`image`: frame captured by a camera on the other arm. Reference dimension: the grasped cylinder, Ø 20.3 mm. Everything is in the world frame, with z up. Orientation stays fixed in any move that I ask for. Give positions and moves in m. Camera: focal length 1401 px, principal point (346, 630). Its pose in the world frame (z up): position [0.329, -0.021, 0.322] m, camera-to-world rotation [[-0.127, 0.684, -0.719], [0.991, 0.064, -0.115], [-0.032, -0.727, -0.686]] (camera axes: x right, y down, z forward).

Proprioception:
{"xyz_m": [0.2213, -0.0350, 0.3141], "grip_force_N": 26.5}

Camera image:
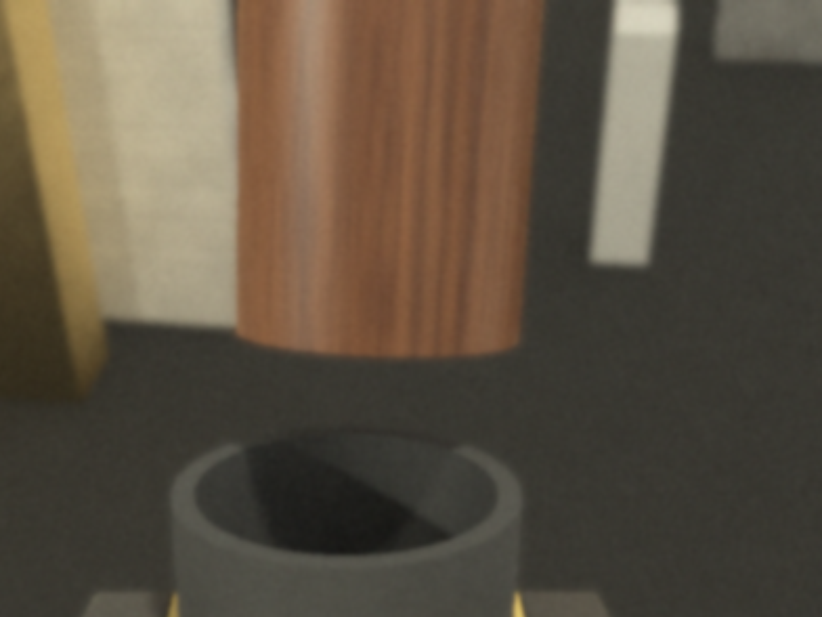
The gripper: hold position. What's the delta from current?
[0.0000, 0.0000, 0.0000]

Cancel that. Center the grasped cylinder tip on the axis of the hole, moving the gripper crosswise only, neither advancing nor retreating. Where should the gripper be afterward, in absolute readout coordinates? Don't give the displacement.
[0.2309, -0.0359, 0.3166]
